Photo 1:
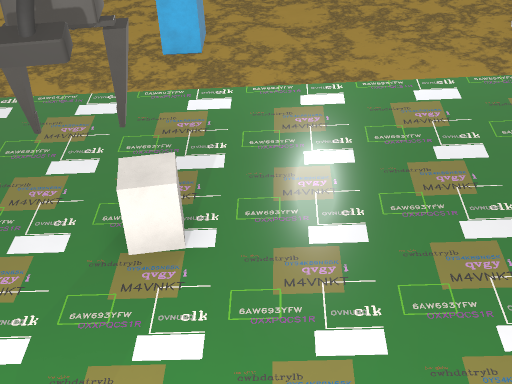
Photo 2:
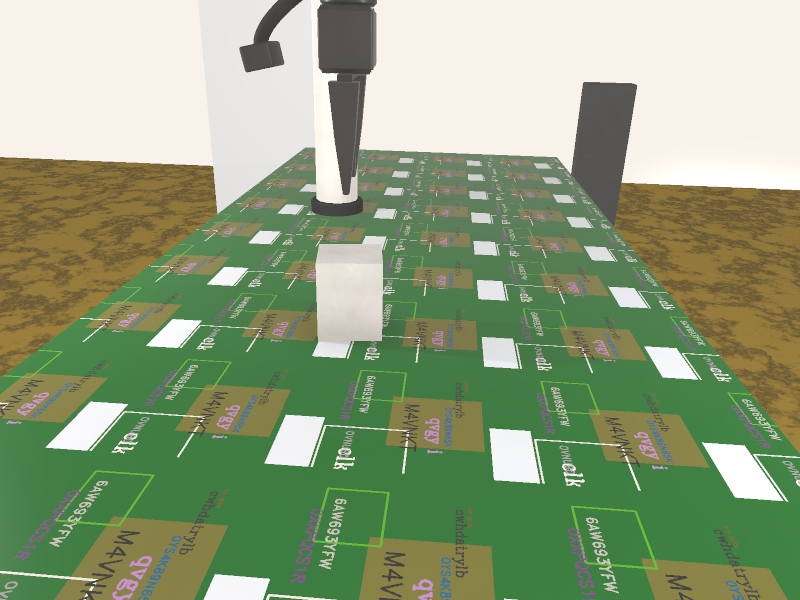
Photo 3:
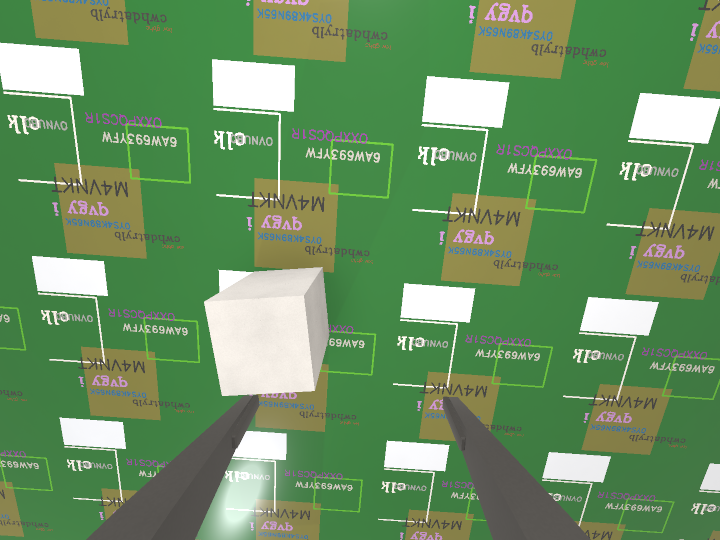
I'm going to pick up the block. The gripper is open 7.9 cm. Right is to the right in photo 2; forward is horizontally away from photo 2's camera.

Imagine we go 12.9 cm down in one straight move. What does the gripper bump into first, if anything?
The block
